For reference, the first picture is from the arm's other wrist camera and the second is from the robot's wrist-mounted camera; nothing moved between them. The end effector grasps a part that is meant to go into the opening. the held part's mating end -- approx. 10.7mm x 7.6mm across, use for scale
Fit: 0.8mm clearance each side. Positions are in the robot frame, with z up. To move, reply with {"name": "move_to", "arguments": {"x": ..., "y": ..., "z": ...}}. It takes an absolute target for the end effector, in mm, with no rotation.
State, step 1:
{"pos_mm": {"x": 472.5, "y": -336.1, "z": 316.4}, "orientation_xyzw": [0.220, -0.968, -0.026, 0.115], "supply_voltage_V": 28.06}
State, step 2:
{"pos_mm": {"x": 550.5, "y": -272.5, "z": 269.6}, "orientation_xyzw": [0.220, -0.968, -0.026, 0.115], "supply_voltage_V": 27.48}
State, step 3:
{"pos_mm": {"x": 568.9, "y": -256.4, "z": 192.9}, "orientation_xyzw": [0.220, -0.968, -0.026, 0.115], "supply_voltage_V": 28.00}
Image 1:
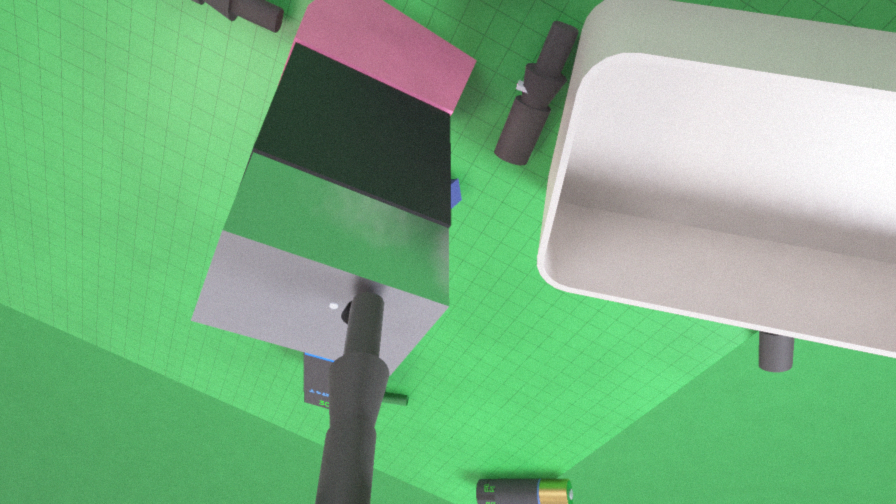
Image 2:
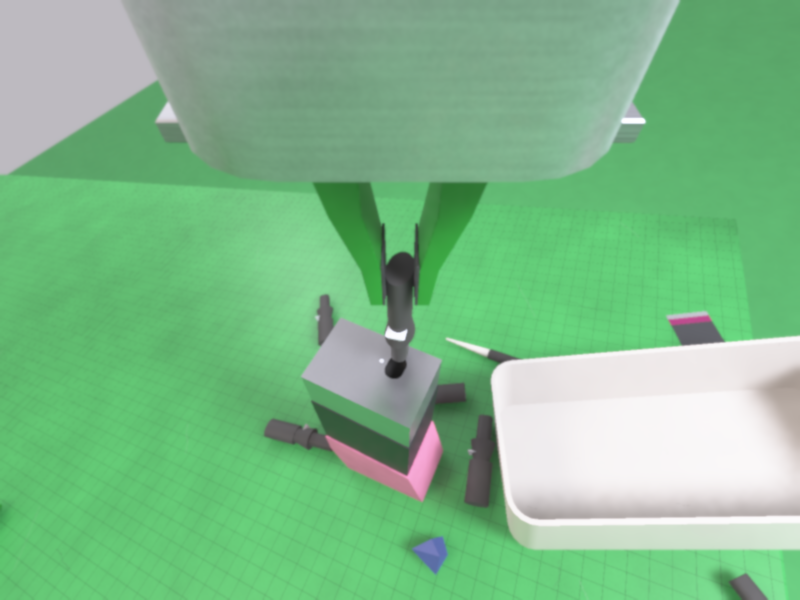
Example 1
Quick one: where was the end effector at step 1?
{"x": 472.5, "y": -336.1, "z": 316.4}
